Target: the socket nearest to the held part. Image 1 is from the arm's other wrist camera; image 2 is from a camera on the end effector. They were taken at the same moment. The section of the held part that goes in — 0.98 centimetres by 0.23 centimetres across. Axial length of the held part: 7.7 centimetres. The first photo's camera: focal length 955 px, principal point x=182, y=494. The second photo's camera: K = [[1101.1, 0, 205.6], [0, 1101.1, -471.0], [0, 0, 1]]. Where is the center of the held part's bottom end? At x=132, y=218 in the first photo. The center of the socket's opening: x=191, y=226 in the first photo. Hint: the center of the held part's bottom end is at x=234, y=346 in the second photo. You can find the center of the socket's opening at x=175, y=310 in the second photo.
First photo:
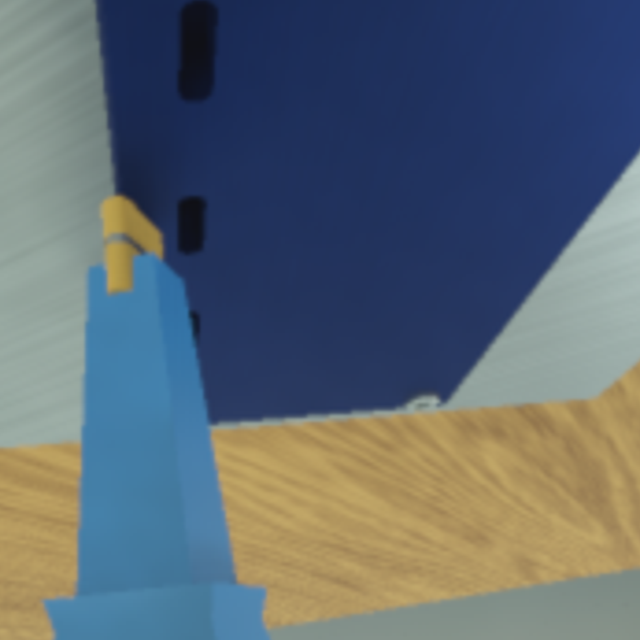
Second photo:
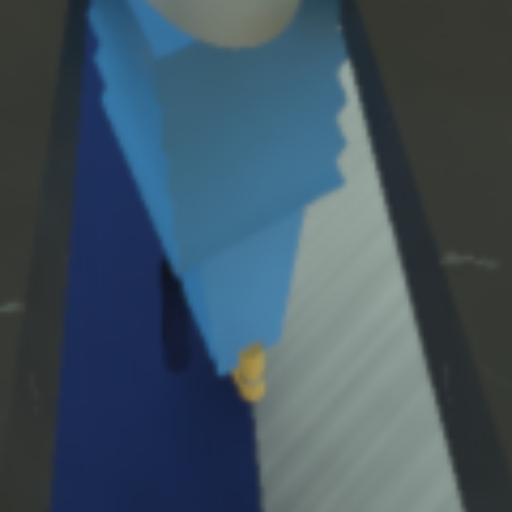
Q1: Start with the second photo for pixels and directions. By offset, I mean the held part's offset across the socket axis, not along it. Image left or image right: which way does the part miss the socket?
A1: Image right
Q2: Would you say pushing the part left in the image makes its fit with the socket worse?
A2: No
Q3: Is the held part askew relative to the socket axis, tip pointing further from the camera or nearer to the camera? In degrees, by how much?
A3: Nearer, 6°
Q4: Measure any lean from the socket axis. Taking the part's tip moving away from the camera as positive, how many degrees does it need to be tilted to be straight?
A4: 6°
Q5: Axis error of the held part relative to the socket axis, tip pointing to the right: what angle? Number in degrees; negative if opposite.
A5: -1
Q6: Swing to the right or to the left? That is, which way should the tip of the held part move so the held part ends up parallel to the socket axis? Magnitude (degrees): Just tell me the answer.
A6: Right, 1°
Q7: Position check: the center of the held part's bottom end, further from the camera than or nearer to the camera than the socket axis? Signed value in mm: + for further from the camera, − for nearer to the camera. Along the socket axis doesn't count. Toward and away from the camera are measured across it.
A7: -4.2
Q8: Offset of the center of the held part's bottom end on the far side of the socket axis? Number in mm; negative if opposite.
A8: -4.2
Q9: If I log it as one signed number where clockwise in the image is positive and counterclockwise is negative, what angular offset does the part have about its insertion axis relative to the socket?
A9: -22°
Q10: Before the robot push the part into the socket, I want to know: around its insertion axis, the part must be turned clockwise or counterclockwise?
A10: Clockwise
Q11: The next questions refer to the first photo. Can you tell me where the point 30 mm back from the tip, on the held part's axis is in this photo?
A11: x=158, y=553
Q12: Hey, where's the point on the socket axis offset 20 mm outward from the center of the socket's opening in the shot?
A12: x=212, y=428
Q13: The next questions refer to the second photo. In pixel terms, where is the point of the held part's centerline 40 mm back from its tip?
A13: x=215, y=88
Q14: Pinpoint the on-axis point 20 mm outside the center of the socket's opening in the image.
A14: x=160, y=222
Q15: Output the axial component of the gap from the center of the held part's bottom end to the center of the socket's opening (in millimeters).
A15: 1.0 mm
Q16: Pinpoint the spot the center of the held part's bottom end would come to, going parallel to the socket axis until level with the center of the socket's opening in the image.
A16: x=234, y=349
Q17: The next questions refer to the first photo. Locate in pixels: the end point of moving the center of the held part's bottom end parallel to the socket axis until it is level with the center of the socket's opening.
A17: x=131, y=208
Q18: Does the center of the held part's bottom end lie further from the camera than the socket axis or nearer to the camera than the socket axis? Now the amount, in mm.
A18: Nearer, 4.0 mm
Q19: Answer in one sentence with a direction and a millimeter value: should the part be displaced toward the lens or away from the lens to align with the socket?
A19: It should be displaced 4.0 mm away from the lens.
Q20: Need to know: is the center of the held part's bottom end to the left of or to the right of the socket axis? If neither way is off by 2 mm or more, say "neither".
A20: Left
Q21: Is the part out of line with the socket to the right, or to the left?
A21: left
